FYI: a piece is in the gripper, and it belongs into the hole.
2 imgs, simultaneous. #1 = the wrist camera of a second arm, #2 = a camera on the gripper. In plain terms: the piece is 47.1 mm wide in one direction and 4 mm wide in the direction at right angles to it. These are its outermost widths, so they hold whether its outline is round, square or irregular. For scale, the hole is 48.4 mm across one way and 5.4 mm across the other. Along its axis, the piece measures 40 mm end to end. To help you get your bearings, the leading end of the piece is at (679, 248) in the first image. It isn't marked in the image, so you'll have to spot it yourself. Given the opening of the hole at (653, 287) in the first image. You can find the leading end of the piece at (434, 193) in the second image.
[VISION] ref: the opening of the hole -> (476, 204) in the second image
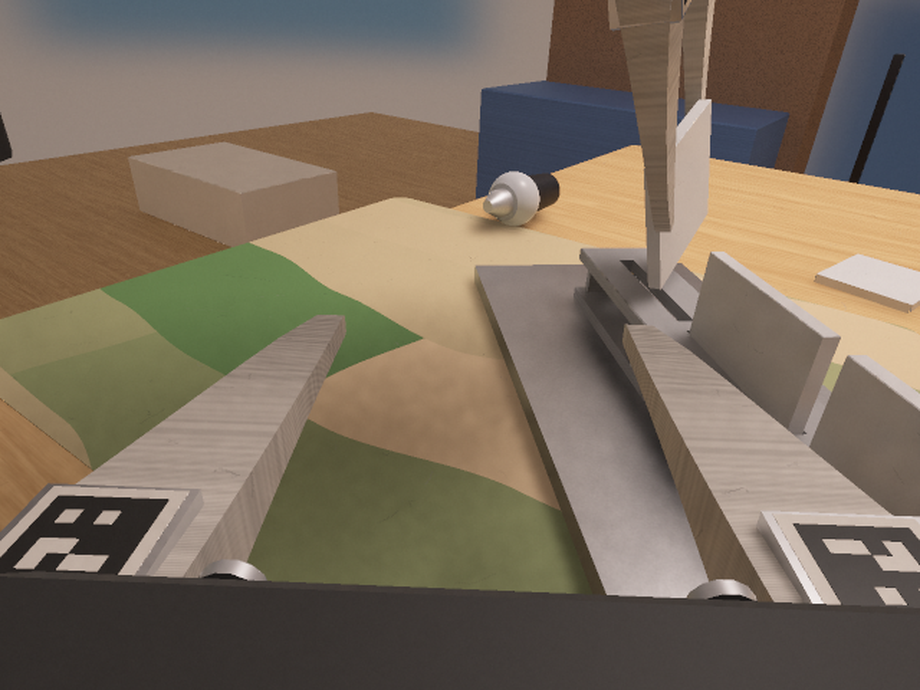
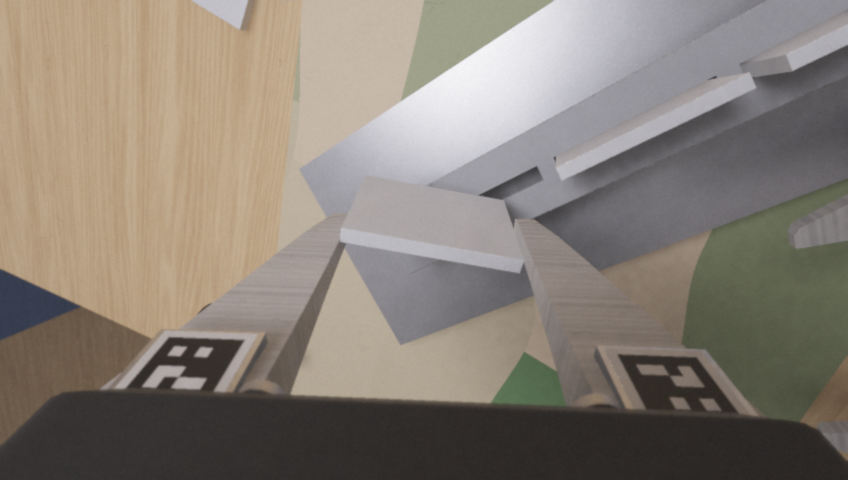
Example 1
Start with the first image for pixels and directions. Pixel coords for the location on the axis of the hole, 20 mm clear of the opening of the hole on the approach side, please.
(665, 228)

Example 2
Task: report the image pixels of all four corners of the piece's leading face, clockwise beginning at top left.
(696, 212), (707, 213), (660, 290), (648, 288)

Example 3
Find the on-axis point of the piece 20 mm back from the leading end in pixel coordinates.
(679, 194)

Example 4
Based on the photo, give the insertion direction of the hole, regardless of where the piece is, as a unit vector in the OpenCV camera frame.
[-0.05, 0.86, 0.50]

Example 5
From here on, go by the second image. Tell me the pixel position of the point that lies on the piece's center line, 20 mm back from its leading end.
(433, 218)

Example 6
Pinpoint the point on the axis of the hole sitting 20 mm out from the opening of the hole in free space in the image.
(465, 217)

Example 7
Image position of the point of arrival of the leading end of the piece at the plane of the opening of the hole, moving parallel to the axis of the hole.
(442, 187)

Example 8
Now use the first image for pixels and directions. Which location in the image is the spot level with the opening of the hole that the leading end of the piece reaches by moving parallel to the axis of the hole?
(673, 276)

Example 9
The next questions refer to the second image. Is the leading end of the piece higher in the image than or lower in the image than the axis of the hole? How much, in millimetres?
5 mm higher

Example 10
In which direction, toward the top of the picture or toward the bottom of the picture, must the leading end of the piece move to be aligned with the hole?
Down

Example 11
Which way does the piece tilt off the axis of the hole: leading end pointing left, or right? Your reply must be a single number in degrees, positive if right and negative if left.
-14.8

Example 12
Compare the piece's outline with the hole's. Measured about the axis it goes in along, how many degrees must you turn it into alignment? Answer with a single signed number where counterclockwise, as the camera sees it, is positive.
+42.0 degrees

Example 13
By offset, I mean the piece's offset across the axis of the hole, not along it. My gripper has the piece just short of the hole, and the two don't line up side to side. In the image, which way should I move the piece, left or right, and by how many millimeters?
Right, 13 mm

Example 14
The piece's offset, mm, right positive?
-13 mm

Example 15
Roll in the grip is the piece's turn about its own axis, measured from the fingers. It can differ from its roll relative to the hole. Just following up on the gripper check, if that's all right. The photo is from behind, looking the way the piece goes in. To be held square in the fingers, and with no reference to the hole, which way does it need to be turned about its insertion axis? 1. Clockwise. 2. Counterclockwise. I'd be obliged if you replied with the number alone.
2

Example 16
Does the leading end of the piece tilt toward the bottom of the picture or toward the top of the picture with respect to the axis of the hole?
Up

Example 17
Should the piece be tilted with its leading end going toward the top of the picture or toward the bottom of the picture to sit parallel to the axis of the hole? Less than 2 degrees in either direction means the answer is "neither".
Down

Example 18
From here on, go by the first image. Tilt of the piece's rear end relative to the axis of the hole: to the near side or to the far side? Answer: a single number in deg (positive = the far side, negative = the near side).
-14.8
